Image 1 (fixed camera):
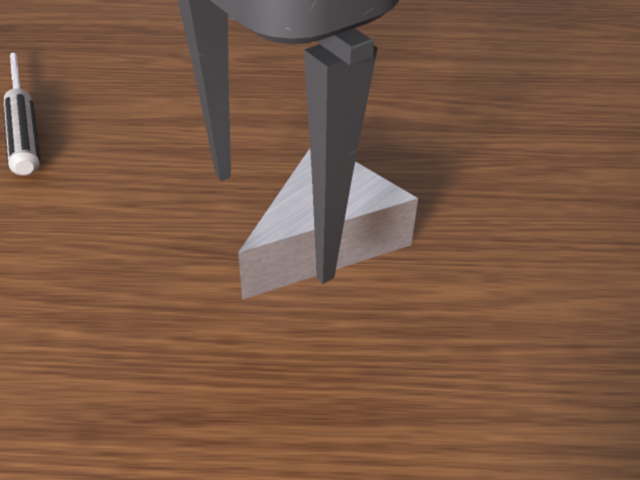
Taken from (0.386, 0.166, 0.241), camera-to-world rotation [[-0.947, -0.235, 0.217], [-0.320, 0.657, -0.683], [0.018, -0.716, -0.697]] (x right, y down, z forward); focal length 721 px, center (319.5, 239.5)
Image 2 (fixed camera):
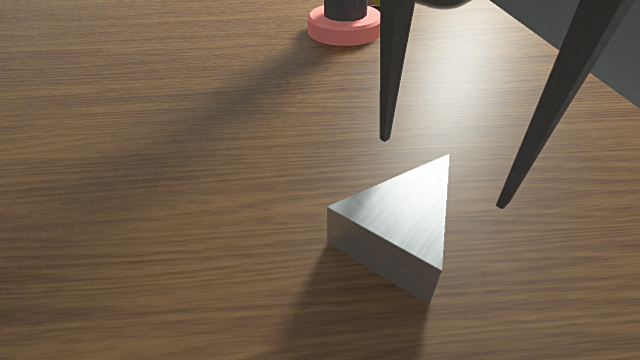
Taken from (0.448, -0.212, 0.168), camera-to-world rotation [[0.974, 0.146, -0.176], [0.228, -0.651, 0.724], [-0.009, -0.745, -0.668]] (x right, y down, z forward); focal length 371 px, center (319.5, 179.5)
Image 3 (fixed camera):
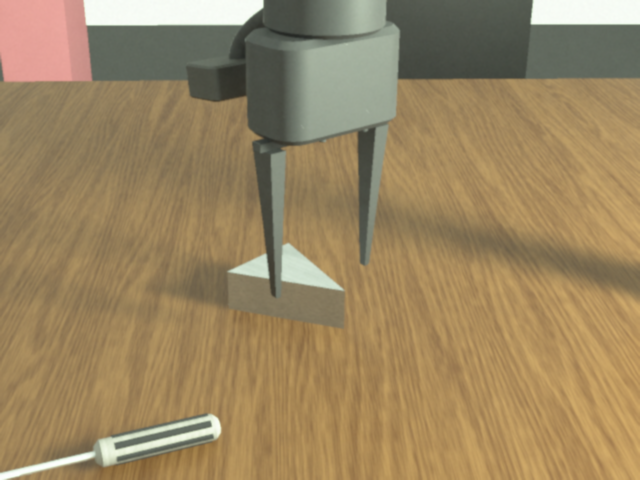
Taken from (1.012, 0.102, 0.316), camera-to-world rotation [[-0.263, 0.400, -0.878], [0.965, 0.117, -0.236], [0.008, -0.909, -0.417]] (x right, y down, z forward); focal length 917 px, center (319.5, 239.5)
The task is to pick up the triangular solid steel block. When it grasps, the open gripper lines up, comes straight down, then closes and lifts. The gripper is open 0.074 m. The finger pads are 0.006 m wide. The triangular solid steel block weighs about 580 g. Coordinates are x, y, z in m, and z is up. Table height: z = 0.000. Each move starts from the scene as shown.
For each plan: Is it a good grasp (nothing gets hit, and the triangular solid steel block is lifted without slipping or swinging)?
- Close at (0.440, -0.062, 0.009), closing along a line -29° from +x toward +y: No.
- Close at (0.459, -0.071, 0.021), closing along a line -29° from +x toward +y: Yes.
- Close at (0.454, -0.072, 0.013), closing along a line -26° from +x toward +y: Yes.
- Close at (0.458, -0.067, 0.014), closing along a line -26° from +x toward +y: Yes.
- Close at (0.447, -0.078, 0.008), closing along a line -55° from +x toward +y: No.
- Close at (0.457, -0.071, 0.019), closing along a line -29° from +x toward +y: Yes.
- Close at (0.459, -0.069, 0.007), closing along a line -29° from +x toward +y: Yes.
